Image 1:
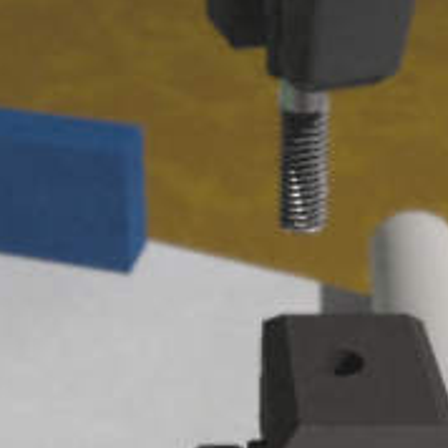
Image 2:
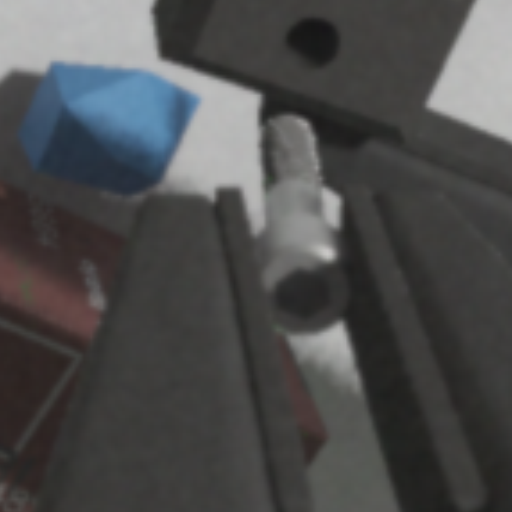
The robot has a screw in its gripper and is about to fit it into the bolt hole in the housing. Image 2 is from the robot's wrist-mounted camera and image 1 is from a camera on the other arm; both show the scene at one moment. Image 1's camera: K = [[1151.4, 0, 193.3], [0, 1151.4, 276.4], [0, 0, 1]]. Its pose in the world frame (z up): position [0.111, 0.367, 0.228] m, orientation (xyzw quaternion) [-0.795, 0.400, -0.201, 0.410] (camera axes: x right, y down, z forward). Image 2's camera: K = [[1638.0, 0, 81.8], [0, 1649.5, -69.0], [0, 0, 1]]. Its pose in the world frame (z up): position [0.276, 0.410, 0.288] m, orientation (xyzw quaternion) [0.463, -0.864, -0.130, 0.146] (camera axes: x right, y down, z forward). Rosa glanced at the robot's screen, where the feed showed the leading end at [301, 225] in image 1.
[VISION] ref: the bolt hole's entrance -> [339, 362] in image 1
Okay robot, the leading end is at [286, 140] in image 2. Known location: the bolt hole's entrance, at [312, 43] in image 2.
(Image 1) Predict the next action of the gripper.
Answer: Tilt the screw's tail end 5 degrees nearer to the camera, pivoting on its leading end. Move the screw 5 mm to the right and 2 mm nearer to the camera. Then guide it straight in.

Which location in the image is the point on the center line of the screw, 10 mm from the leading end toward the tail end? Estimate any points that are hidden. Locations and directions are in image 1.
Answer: [303, 132]

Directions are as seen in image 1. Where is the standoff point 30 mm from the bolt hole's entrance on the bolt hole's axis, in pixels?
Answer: [358, 96]

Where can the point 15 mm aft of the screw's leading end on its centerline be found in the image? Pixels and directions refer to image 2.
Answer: [294, 219]

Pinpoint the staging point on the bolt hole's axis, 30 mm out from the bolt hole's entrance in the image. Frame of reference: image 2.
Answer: [367, 186]

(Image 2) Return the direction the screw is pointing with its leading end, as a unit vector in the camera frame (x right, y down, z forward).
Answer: [0.07, -0.30, 0.95]

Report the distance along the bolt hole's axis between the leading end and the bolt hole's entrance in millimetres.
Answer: 15 mm

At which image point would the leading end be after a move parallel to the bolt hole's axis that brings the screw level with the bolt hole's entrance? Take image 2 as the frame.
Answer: [266, 73]

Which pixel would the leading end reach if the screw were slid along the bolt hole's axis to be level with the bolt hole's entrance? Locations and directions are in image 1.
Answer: [295, 347]
